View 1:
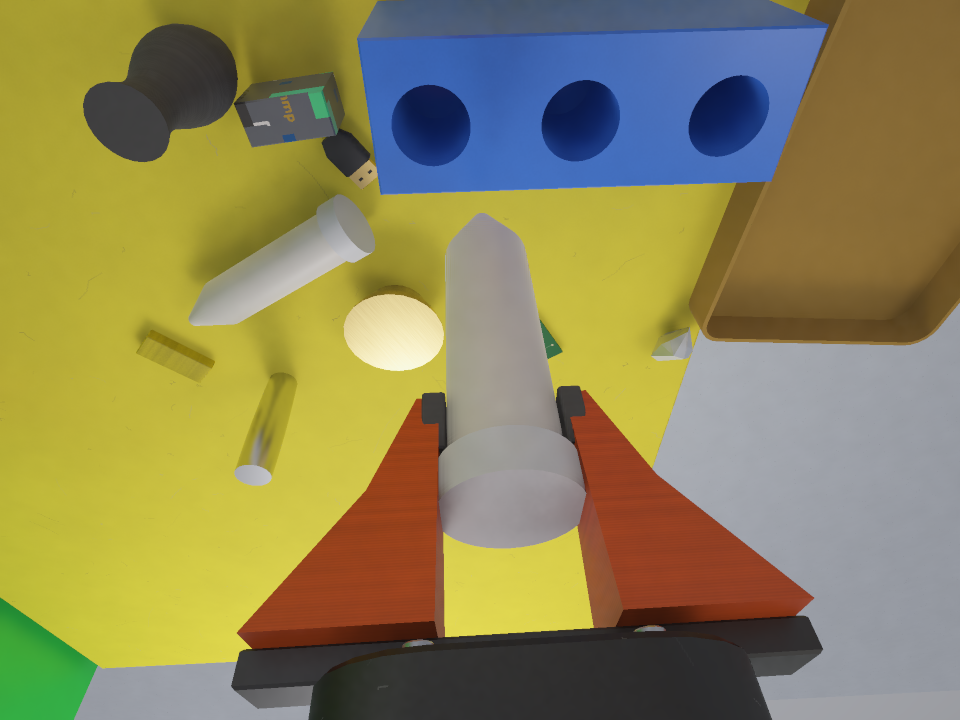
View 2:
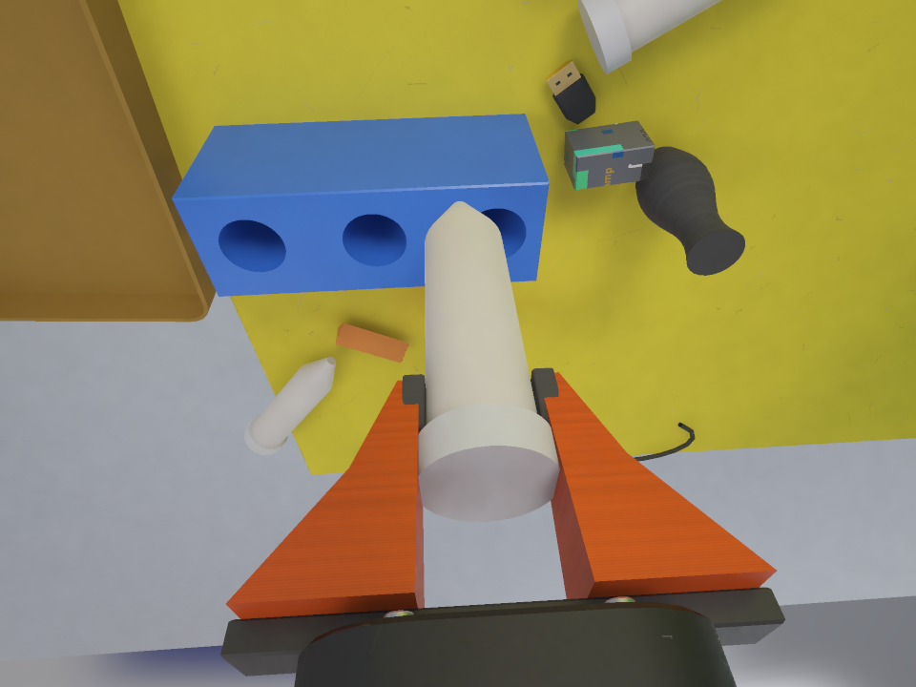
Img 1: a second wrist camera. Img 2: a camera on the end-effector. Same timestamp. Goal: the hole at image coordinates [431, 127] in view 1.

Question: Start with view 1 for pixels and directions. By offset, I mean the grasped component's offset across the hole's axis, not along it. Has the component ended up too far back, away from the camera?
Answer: Yes

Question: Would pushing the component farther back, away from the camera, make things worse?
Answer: Yes

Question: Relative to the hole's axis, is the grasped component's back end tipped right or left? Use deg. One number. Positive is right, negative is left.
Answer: 0.6

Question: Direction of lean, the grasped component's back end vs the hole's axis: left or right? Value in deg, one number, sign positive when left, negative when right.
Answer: -0.6

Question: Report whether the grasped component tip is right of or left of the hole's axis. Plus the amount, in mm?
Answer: right, 17.6 mm

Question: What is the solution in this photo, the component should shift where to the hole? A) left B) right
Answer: A

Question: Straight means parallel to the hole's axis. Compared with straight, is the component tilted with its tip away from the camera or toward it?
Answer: It's tilted with its tip toward the camera.
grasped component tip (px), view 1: (481, 221)
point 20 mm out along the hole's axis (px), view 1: (429, 148)
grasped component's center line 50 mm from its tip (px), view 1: (490, 307)
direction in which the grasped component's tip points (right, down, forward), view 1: [-0.05, -0.71, 0.71]
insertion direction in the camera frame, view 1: [-0.04, -0.68, 0.74]
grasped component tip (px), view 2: (459, 209)
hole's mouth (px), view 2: (494, 235)
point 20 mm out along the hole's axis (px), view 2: (500, 263)
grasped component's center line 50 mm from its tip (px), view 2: (468, 291)
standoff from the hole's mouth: 19.7 mm
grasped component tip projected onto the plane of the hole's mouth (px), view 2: (456, 182)
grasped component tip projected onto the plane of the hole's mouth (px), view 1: (479, 196)

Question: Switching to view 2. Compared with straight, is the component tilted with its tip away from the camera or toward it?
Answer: It's tilted with its tip away from the camera.

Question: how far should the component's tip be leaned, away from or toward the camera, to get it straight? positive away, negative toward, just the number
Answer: -2.4°
